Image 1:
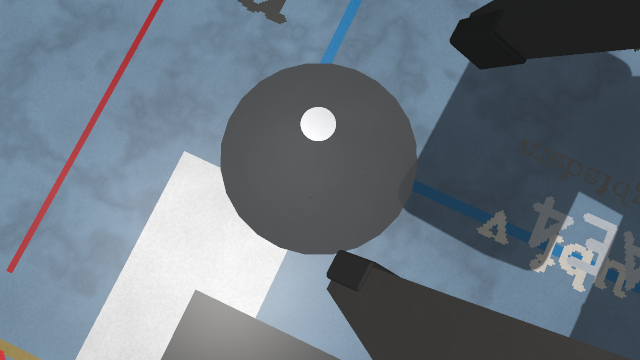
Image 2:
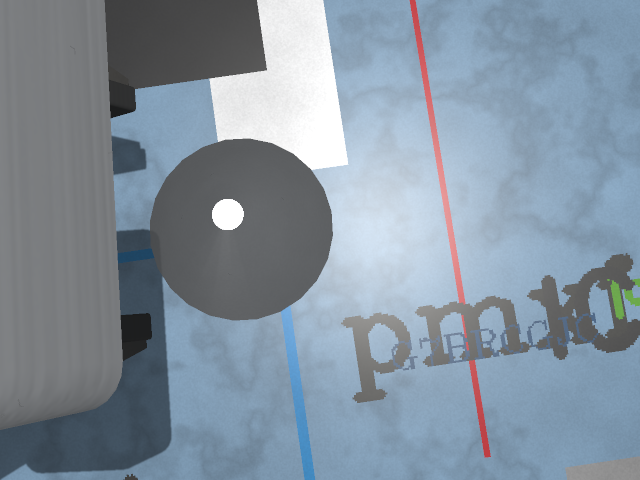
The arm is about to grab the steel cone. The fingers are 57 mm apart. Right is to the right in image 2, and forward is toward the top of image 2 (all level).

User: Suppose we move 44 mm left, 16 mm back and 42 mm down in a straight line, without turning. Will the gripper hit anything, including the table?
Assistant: No
